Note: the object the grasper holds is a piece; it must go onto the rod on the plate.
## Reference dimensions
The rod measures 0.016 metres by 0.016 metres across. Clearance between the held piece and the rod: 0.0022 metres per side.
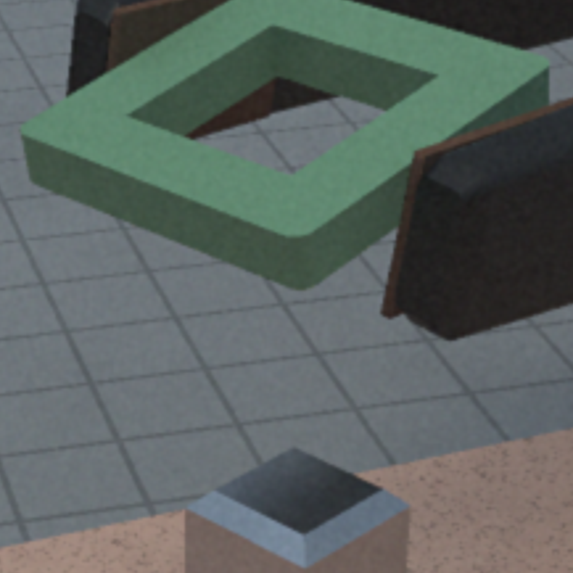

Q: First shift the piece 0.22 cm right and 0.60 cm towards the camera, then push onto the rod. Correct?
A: No. Tilt the piece's top 6° right and 8° away from the camera, pivoting on its lower end. Then make that move, and push it straight on.
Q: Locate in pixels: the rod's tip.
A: [298, 489]
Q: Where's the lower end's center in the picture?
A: [286, 148]
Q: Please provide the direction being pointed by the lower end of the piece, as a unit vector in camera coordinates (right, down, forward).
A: [0.14, 0.75, 0.64]
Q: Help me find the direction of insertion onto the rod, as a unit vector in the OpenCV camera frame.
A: [0.02, 0.84, 0.55]
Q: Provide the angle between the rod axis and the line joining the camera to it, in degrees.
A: 59°
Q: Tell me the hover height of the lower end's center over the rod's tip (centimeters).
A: 3.35 cm
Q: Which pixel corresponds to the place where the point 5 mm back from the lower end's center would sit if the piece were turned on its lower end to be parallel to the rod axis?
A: [288, 97]
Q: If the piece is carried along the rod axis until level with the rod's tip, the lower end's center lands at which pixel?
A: [277, 458]
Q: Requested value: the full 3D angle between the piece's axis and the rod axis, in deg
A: 10°
